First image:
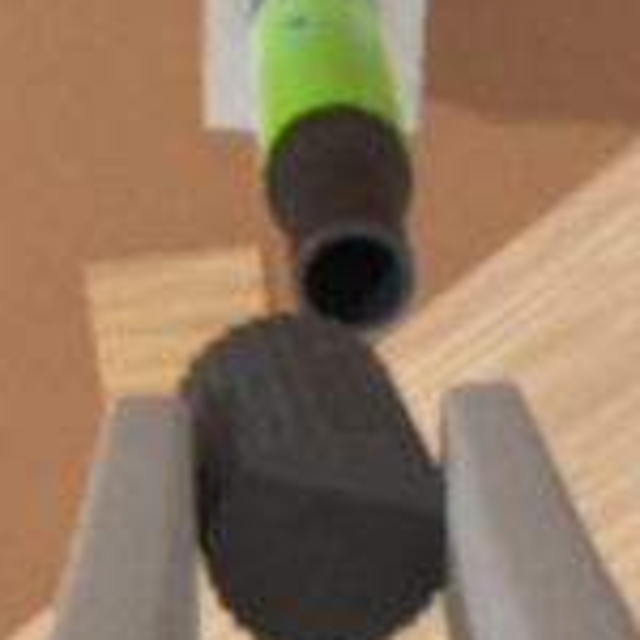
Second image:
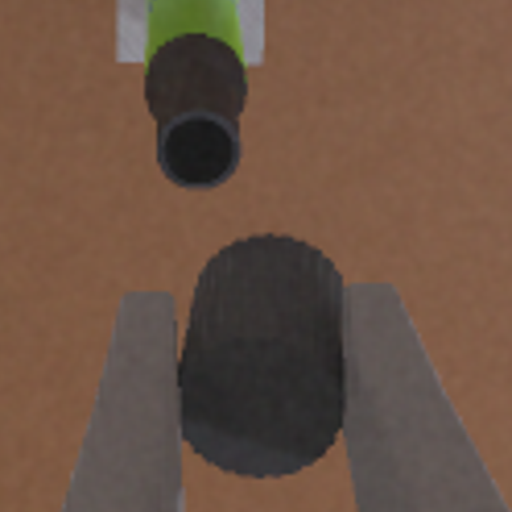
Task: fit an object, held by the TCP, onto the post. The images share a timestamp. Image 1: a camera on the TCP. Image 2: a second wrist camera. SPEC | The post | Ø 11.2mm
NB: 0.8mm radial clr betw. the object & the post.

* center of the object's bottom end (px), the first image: (283, 418)
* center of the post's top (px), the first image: (353, 281)
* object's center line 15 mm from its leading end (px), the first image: (317, 506)
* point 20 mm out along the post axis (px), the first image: (369, 382)
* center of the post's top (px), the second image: (198, 151)
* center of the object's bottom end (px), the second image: (271, 302)
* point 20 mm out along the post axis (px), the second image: (201, 215)
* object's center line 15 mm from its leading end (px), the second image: (262, 375)
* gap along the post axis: 34.3 mm
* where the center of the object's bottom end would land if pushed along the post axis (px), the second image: (256, 181)
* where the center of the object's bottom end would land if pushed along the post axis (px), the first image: (268, 238)

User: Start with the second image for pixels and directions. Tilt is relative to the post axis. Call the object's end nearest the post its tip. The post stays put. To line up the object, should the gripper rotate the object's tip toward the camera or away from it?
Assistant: Rotate the tip 2.7° away from the camera.

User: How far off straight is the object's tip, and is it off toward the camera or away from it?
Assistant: 2.7°, toward the camera

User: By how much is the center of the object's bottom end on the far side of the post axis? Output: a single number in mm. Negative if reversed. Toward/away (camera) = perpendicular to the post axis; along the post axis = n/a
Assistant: 4.9

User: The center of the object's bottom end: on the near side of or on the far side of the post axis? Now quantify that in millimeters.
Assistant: far side, 4.9 mm

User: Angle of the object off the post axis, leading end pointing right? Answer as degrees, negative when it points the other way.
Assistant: 7.1

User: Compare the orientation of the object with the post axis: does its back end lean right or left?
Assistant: left

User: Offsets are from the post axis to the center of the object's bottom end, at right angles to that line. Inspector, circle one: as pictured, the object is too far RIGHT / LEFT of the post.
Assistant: Right

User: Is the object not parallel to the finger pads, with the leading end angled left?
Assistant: no
